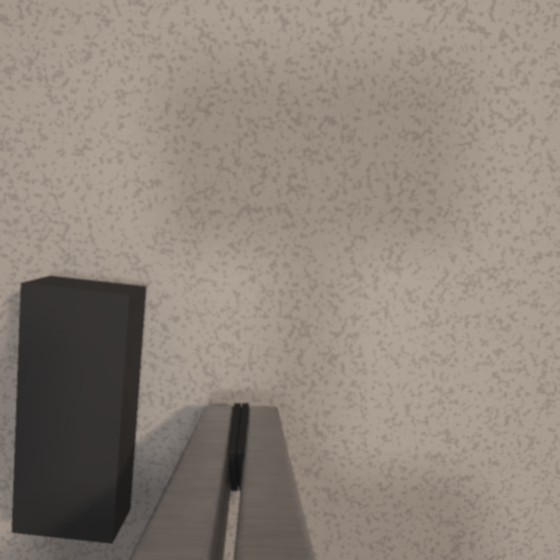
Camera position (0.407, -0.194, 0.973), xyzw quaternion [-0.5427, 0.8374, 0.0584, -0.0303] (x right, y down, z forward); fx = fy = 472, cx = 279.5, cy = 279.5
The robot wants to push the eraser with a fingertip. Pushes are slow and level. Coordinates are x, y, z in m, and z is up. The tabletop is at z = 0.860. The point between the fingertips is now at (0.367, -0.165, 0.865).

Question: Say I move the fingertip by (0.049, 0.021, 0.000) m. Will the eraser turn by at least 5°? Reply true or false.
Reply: true
